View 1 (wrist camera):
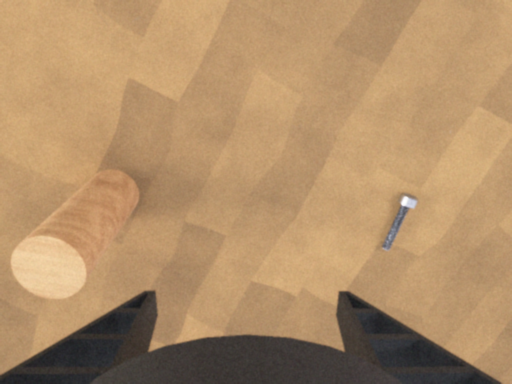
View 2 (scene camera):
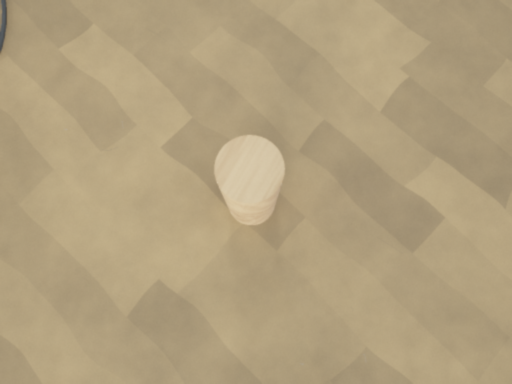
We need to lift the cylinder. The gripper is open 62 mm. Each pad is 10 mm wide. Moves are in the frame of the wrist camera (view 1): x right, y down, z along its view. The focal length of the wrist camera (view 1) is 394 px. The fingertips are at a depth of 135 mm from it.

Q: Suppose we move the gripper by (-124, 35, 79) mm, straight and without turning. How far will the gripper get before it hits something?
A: All the way

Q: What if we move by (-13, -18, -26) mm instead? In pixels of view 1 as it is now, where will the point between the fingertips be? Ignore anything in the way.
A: (200, 263)

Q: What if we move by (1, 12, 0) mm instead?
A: (250, 337)

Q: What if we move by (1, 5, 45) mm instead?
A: (251, 286)
